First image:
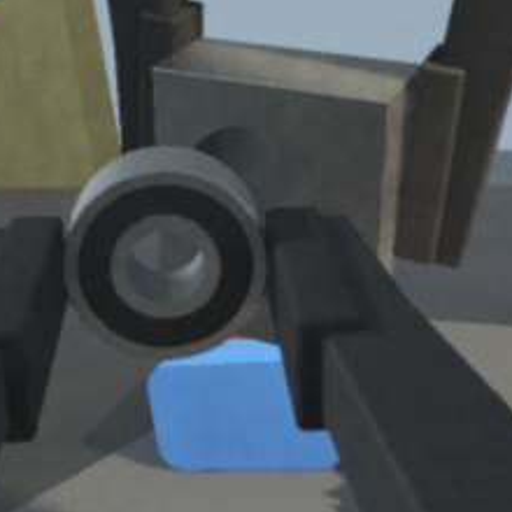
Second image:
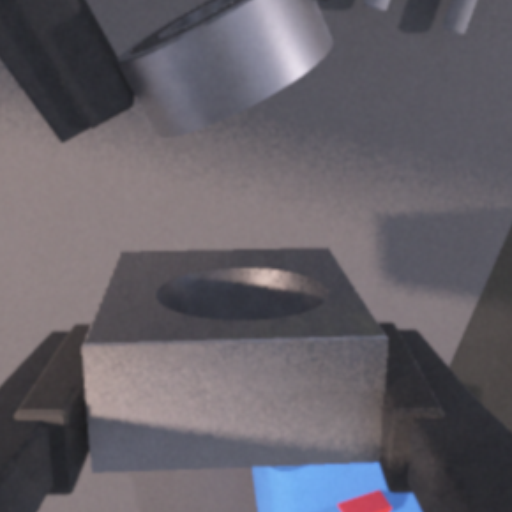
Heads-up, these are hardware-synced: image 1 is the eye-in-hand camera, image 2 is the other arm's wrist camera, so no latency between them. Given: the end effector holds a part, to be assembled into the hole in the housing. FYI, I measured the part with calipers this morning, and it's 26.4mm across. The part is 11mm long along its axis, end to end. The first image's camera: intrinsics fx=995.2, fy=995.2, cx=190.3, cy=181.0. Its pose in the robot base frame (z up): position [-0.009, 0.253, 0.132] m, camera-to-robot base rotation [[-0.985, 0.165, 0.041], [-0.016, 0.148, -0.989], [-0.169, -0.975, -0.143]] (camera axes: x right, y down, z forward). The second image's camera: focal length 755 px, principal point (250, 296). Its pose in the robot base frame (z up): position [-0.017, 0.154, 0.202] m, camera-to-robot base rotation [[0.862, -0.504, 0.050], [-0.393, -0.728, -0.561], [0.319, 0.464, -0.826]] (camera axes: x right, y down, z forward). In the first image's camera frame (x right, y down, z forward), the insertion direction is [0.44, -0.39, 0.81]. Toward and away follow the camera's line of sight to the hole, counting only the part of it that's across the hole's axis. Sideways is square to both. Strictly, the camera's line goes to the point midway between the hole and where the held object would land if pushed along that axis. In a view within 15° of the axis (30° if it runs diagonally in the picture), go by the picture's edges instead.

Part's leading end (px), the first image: (166, 238)
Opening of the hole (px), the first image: (253, 202)
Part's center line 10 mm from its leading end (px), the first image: (165, 266)
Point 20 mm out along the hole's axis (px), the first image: (202, 256)
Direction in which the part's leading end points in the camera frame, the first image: [-0.02, -0.30, 0.95]
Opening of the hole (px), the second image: (242, 291)
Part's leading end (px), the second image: (242, 86)
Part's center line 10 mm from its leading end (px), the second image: (207, 15)
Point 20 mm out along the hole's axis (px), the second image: (241, 164)
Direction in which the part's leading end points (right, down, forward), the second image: [0.45, 0.79, 0.42]
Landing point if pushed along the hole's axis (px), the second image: (244, 309)
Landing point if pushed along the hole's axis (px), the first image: (254, 153)
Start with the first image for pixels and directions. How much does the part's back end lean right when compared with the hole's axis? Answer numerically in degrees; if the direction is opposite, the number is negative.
15.4
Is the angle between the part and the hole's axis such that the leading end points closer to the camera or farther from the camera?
Farther
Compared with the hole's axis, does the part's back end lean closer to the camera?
Yes
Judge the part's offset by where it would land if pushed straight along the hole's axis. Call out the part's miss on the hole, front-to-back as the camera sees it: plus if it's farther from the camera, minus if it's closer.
-7 mm
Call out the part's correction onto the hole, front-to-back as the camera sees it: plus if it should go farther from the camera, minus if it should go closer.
+7 mm
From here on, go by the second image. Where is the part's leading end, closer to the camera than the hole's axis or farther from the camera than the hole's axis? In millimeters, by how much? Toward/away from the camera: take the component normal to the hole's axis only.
Closer, 9 mm
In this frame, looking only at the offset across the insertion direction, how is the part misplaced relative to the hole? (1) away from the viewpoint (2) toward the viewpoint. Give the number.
2
